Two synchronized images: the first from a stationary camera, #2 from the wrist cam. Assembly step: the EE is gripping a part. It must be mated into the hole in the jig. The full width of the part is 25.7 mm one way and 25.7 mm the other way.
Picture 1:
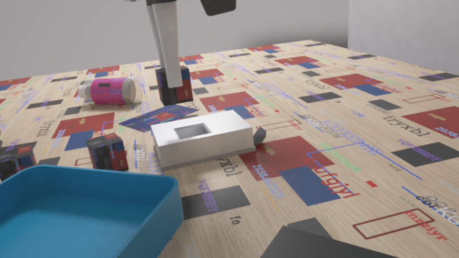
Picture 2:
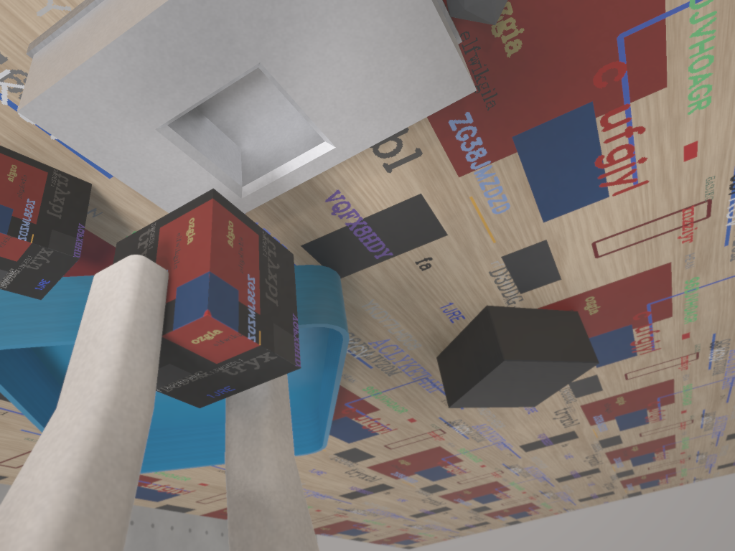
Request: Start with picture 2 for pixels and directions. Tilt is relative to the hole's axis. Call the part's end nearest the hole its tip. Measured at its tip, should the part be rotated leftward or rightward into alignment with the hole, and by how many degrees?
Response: Leftward, 2°
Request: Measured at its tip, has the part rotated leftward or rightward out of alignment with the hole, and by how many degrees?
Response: Rightward, 2°
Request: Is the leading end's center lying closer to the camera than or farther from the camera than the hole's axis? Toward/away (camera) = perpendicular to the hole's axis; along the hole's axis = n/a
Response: farther
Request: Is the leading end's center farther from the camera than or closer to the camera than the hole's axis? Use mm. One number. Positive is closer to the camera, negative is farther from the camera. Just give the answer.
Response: -4.0
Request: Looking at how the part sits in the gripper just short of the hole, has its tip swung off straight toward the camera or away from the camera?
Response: Its tip has swung 2° away from the camera.
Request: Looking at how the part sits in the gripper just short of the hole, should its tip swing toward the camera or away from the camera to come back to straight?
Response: Its tip should swing 2° toward the camera.
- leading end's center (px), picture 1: [176, 100]
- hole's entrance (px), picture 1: [192, 130]
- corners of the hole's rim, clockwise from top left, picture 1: [175, 128], [202, 123], [209, 132], [180, 138]
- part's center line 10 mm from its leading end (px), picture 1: [174, 89]
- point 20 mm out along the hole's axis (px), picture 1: [189, 110]
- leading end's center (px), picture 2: [208, 248]
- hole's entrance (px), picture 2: [249, 138]
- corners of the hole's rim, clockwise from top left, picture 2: [166, 130], [258, 72], [325, 146], [242, 192]
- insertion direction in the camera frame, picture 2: [-0.15, -0.82, 0.55]
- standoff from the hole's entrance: 30.0 mm
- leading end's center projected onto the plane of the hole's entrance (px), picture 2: [209, 150]
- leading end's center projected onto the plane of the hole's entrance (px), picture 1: [181, 131]
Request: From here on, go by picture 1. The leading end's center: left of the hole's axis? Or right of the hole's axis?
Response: left
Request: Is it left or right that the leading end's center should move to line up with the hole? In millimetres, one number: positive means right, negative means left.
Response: 10.2
